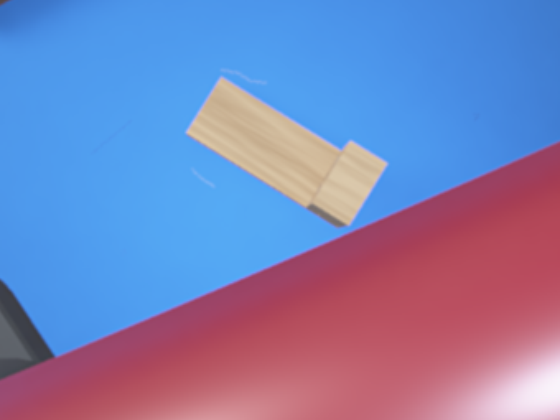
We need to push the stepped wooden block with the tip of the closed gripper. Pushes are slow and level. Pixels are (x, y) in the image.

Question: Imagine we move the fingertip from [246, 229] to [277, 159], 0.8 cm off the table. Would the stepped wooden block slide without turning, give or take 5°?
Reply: No.
